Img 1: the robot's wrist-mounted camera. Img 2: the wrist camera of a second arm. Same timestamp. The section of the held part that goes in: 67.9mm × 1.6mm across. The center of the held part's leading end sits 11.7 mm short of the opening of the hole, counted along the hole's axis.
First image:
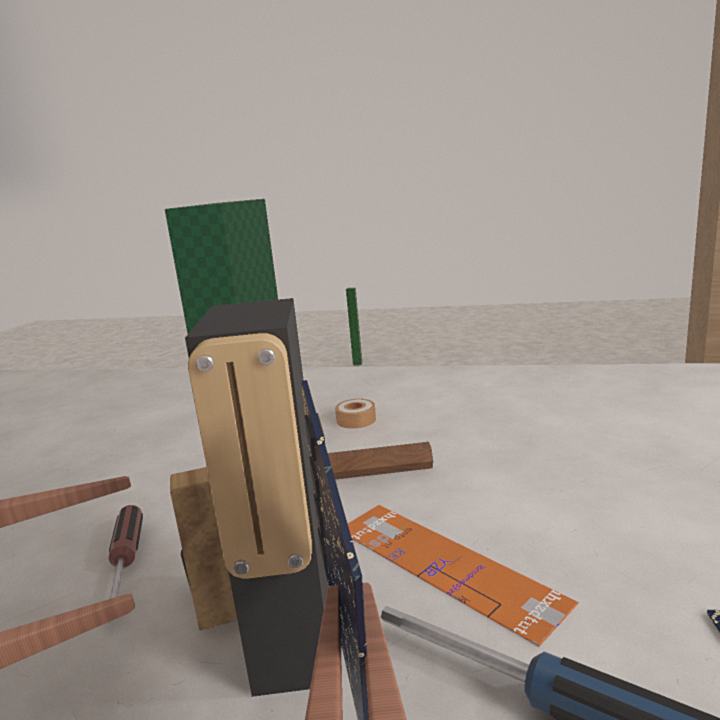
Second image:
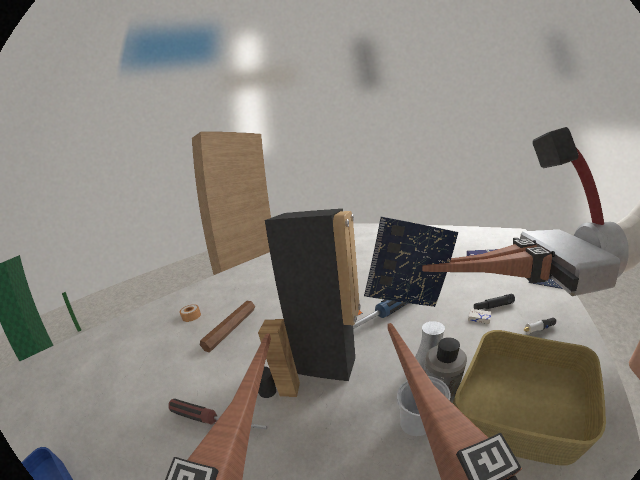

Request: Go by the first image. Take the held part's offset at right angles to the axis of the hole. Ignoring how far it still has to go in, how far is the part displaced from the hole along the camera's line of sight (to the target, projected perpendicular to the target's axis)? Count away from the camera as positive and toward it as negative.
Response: -5.7 mm

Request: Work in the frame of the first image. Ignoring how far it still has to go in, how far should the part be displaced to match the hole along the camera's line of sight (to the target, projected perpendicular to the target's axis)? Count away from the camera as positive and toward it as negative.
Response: +5.7 mm

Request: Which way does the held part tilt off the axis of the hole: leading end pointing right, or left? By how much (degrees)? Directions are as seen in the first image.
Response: 11° left

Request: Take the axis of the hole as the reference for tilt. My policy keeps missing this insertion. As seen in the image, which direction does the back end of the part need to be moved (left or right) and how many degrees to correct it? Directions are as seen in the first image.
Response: Left, 11 degrees

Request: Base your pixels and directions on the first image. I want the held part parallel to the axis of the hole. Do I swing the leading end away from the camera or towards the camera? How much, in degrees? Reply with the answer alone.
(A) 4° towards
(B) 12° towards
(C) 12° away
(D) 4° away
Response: C

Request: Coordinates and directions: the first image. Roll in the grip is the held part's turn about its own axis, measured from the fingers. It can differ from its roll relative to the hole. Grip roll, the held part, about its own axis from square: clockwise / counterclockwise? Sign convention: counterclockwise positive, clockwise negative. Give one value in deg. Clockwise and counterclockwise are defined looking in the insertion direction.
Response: -1

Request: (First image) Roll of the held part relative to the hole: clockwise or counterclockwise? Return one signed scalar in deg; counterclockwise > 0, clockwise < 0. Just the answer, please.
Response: 0

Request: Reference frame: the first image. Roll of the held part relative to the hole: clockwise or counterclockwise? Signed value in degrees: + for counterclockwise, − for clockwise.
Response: 0
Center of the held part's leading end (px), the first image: (314, 473)
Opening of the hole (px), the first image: (246, 464)
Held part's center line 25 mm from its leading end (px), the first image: (329, 536)
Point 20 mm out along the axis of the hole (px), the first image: (237, 496)
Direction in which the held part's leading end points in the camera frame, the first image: [-0.23, -0.50, 0.83]
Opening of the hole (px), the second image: (352, 269)
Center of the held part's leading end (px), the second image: (372, 258)
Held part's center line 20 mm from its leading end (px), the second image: (396, 262)
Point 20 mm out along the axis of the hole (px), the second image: (380, 269)
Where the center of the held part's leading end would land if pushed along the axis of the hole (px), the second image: (357, 258)
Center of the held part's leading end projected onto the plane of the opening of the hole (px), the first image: (314, 456)

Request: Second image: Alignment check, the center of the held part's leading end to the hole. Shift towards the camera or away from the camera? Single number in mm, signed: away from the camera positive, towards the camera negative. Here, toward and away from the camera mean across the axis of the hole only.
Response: -20.5

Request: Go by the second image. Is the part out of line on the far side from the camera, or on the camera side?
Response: On the far side from the camera, 20.5 mm.

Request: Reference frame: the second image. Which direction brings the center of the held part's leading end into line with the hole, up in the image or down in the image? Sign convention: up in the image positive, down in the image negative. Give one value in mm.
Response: -7.9

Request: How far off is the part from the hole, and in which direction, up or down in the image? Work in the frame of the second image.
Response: 7.9 mm up
